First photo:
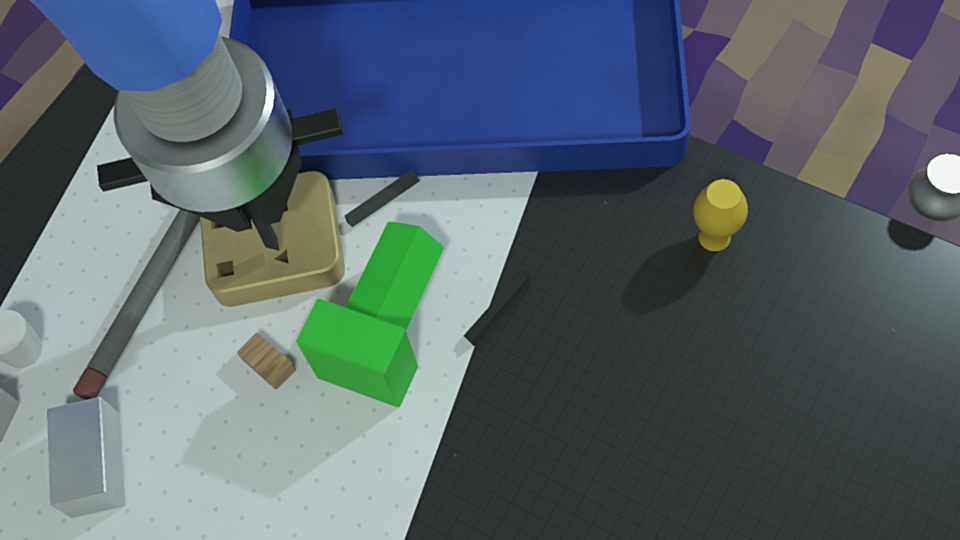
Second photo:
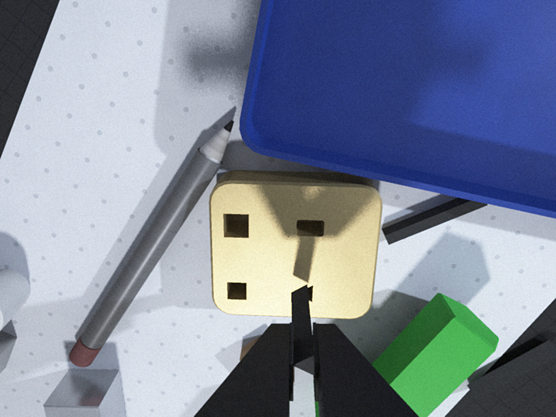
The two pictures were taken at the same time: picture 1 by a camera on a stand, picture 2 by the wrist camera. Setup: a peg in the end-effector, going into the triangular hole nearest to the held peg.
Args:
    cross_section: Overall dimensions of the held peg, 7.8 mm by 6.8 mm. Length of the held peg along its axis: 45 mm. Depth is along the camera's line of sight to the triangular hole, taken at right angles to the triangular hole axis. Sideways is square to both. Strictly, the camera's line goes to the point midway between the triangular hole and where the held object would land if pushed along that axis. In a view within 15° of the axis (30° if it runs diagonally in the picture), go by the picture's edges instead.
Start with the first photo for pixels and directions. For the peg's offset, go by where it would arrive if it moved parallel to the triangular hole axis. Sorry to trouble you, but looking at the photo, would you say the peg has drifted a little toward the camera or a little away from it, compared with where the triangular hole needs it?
away

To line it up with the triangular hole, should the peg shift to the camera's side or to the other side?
the camera's side
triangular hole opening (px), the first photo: (283, 257)
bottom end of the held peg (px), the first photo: (274, 245)
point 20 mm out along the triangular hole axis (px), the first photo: (273, 238)
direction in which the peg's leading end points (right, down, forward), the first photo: [0.07, 0.45, 0.89]
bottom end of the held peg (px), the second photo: (301, 292)
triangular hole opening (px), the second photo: (307, 293)
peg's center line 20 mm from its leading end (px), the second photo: (303, 320)
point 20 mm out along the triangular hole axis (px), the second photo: (308, 320)
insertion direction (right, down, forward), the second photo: [0.03, -0.32, 0.95]
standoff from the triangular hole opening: 6.3 mm
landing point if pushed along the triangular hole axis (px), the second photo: (301, 284)
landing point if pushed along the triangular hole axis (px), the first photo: (277, 251)
